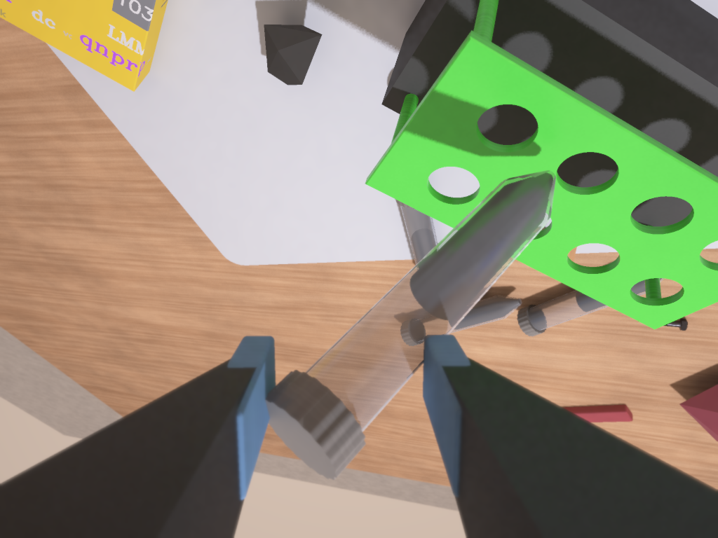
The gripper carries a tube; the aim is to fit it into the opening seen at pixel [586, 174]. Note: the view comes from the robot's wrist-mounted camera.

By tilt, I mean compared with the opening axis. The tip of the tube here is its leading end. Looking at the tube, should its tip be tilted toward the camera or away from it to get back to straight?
toward
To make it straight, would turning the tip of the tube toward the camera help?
Yes
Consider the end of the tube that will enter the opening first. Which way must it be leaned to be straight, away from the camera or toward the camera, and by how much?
Toward the camera, 11°
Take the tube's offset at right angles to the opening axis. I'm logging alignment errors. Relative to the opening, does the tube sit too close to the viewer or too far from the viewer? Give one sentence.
It sits too close to the viewer.
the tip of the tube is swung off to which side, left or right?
right
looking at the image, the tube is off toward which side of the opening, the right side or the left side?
the left side
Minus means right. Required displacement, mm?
-9.6 mm
